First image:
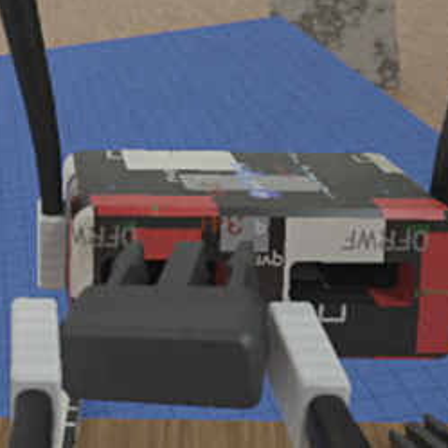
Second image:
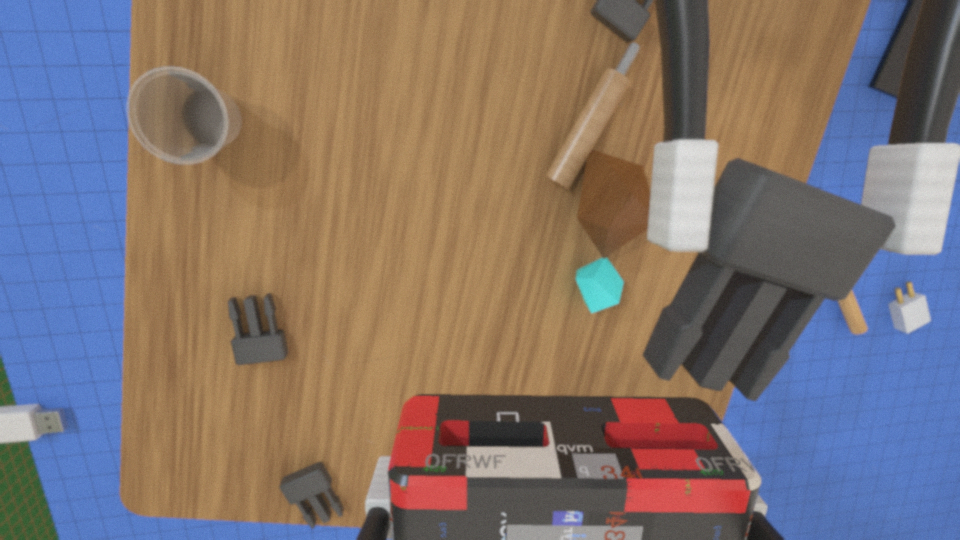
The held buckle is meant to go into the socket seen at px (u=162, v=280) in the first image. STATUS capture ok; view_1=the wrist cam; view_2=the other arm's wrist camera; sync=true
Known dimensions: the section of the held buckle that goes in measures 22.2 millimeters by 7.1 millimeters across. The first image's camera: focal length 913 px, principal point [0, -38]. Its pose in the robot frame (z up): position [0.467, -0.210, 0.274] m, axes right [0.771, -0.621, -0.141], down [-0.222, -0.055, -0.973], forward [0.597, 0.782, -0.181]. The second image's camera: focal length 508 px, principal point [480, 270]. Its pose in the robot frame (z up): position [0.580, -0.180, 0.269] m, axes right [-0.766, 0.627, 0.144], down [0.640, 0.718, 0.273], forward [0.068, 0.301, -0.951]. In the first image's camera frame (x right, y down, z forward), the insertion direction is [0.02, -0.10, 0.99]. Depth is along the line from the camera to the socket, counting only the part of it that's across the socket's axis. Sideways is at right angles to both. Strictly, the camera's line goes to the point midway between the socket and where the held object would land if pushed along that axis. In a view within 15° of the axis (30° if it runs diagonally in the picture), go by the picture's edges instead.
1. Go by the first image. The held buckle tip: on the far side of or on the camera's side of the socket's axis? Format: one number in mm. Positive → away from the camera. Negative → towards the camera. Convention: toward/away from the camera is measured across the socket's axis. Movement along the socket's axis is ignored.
-13.1
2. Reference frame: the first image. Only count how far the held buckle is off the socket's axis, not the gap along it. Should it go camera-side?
No.
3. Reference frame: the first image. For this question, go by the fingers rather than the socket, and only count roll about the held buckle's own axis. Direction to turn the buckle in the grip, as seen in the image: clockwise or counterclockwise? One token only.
clockwise
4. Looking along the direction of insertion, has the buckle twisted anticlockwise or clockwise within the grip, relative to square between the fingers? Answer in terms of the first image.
anticlockwise
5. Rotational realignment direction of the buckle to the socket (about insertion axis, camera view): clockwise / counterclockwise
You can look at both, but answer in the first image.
clockwise
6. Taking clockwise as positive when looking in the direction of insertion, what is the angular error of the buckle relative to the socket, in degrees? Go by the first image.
-8°
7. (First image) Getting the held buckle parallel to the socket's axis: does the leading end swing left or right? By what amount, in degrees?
17 degrees left
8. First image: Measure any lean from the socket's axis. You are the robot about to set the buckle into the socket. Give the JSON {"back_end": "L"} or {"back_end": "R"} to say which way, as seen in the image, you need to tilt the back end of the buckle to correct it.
{"back_end": "R"}
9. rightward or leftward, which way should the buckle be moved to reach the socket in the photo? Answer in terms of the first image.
leftward
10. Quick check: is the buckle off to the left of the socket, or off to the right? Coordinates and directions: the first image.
It's off to the right.
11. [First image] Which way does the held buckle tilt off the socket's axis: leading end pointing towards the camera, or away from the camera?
Away
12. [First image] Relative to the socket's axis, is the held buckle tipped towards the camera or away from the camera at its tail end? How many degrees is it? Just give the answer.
8 degrees towards
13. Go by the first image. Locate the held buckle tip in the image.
[192, 261]
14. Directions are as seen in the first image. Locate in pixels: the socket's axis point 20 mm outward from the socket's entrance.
[181, 334]
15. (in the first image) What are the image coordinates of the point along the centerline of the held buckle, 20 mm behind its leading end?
[172, 315]
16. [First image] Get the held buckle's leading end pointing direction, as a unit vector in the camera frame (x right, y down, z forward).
[0.34, -0.07, 0.94]
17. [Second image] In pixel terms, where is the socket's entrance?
[657, 435]
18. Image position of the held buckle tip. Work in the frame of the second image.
[698, 377]
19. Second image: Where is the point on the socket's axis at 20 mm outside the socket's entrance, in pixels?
[671, 355]
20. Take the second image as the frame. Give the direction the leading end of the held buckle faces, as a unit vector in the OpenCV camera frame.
[-0.33, 0.87, 0.35]
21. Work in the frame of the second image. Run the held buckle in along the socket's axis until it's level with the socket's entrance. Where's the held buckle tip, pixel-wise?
[677, 485]
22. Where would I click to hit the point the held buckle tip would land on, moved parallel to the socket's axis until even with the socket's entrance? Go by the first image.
[169, 207]
